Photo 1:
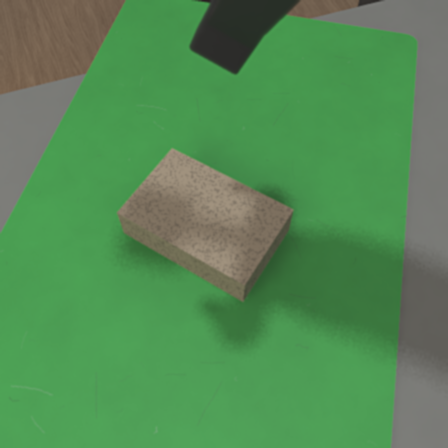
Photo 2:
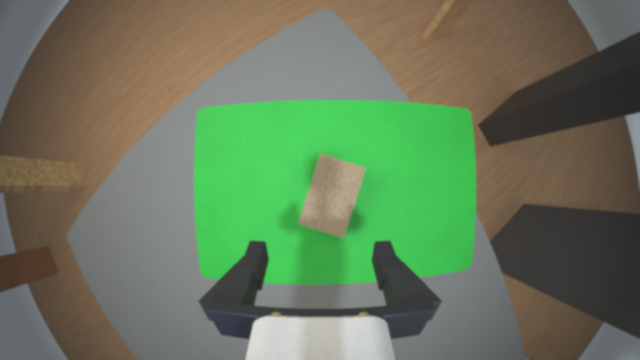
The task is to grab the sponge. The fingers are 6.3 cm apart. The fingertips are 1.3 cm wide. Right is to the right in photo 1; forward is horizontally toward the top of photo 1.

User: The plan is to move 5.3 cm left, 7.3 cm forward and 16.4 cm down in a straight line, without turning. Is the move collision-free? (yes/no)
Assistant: yes
